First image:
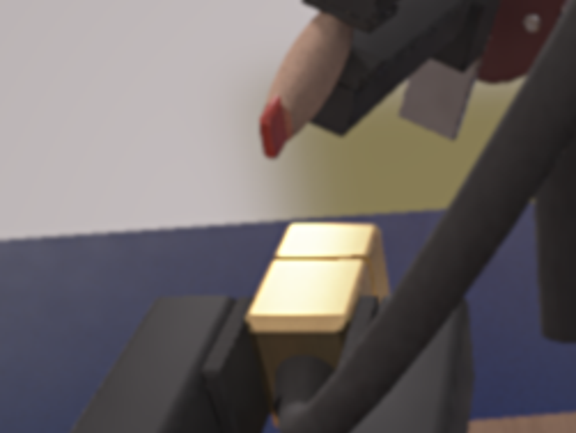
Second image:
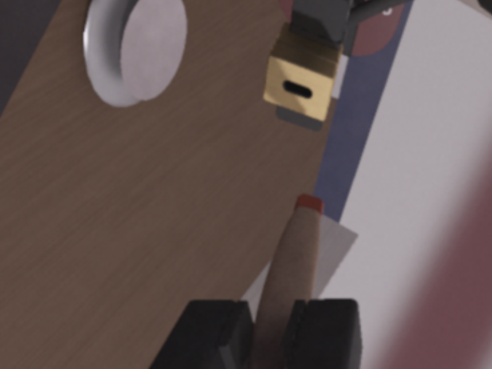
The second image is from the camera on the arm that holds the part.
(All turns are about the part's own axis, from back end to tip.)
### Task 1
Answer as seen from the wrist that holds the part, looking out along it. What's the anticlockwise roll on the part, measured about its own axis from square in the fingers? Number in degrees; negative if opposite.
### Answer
-19

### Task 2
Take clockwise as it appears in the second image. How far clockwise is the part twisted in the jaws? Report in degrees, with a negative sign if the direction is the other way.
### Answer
19

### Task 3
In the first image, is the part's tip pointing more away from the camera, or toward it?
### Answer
Toward

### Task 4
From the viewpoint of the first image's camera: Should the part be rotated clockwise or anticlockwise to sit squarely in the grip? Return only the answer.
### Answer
Clockwise
